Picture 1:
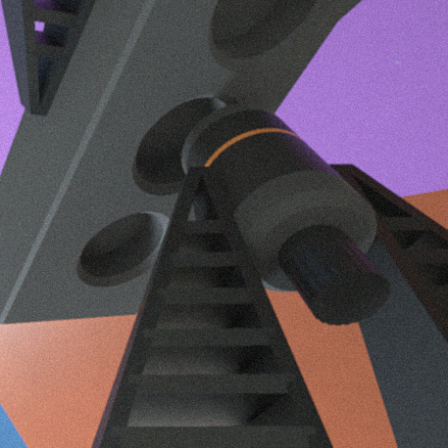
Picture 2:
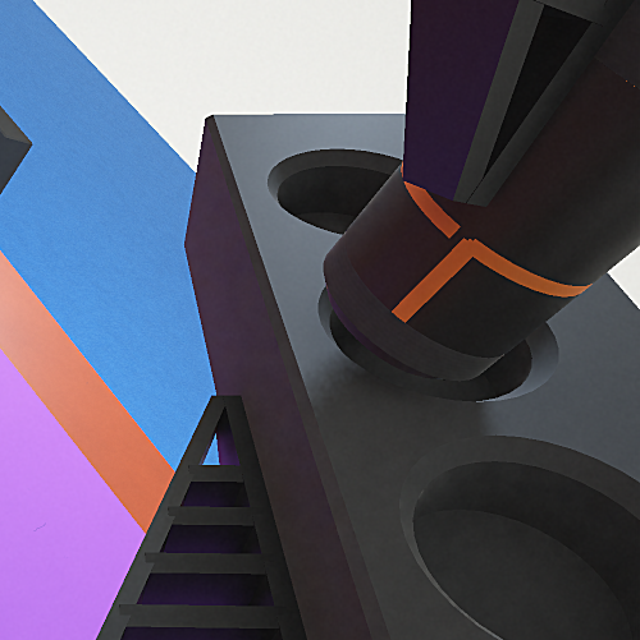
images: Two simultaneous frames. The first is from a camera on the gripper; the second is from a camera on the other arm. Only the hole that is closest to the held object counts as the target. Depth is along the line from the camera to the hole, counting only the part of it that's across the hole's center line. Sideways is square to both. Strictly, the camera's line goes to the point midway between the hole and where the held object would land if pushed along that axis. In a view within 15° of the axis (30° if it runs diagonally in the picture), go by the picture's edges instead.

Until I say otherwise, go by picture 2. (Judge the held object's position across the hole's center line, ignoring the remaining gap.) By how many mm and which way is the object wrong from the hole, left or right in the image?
4 mm left
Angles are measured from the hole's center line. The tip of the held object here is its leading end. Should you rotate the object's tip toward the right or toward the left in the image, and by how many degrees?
Toward the right, 19°
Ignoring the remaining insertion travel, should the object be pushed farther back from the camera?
Yes.
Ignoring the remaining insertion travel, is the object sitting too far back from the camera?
No.
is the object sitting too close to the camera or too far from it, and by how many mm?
too close to the camera, 7 mm
